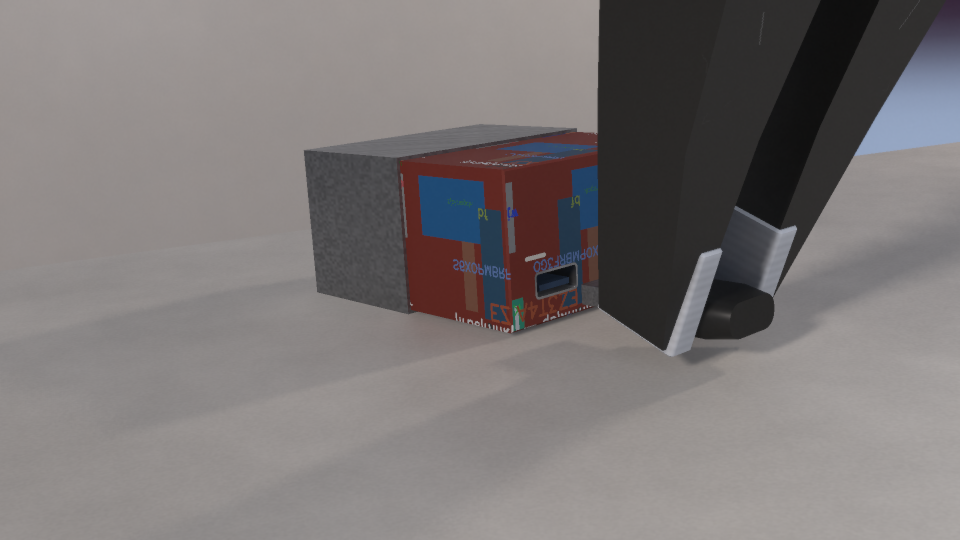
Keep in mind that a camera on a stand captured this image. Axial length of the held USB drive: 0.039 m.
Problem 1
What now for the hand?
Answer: It's lined up and straight, so guide it straight in.
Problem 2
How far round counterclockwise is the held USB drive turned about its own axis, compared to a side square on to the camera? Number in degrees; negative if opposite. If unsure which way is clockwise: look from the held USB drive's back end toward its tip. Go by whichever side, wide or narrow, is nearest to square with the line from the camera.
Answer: +19
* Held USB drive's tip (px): [599, 288]
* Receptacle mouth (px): [556, 280]
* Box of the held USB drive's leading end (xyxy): [580, 272, 618, 304]
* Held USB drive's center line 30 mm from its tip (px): [714, 309]
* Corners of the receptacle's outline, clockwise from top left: [536, 275], [575, 264], [576, 286], [537, 297]
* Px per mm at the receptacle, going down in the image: 4.5
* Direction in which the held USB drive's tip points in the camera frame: [-0.67, -0.12, 0.73]
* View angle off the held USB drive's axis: 49°
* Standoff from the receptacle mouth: 12.7 mm
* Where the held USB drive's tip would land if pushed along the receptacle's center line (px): [557, 280]
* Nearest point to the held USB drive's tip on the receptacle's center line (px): [599, 288]
